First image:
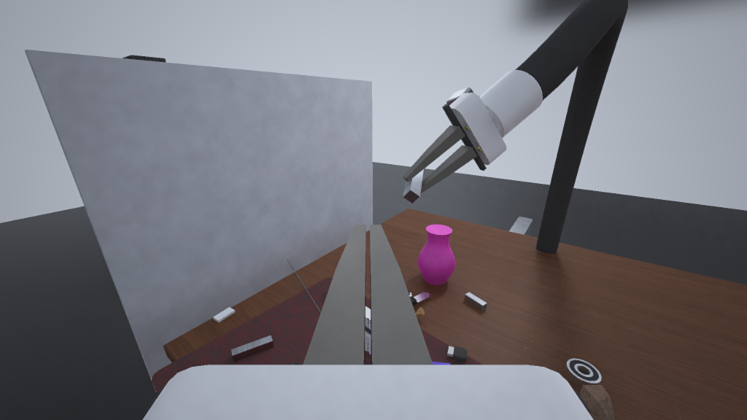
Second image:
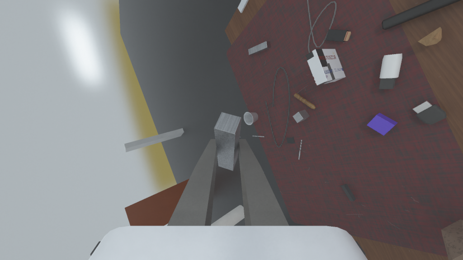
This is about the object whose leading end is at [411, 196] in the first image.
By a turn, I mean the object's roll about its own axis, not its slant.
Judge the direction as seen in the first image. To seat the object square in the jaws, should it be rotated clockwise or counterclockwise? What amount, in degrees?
19° clockwise

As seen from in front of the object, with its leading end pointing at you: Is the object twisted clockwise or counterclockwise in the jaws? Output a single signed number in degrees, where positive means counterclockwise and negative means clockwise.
19

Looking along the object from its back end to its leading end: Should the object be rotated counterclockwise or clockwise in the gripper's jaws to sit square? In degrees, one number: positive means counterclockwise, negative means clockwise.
19
